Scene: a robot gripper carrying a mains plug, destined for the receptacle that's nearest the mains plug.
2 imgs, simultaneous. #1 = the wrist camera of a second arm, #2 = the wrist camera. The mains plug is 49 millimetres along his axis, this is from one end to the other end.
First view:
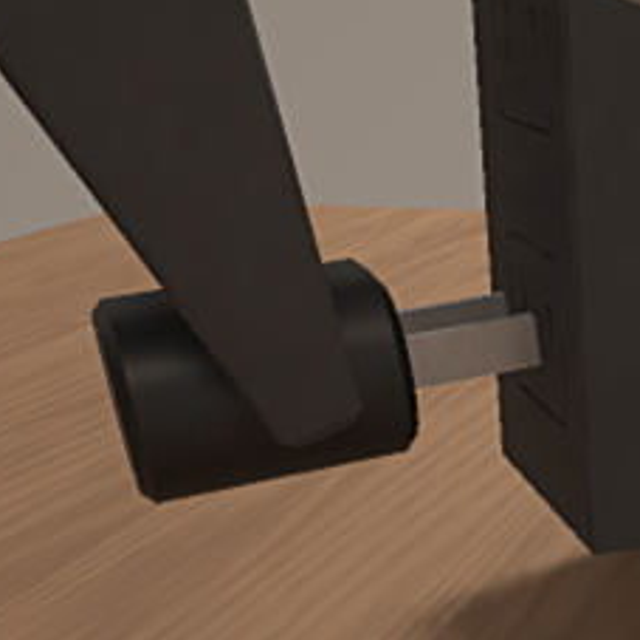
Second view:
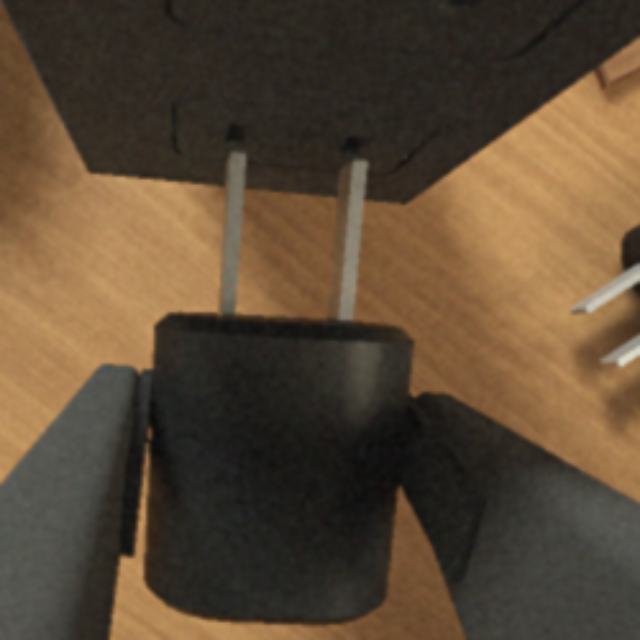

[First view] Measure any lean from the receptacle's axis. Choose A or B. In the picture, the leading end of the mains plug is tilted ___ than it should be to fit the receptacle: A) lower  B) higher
B
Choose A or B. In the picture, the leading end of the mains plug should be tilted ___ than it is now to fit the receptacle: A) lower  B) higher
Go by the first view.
A
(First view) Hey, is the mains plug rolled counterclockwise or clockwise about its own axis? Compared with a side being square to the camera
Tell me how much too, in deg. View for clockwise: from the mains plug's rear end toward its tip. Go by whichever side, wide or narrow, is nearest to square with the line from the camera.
clockwise, 15.4 degrees
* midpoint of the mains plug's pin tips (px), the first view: [523, 327]
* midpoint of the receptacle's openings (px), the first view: [536, 325]
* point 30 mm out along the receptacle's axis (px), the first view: [292, 345]
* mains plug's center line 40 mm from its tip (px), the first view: [197, 387]
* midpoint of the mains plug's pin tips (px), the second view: [295, 158]
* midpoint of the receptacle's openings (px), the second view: [295, 141]
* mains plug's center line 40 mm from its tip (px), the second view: [267, 515]
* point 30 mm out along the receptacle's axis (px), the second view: [267, 419]
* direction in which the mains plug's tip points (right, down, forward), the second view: [0.06, -0.98, -0.19]
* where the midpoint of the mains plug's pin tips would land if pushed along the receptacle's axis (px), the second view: [296, 141]
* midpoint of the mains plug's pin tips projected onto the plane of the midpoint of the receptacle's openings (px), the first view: [536, 326]
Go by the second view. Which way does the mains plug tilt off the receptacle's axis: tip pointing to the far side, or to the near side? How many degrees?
near side, 5.7 degrees
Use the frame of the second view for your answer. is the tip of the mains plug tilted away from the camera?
no
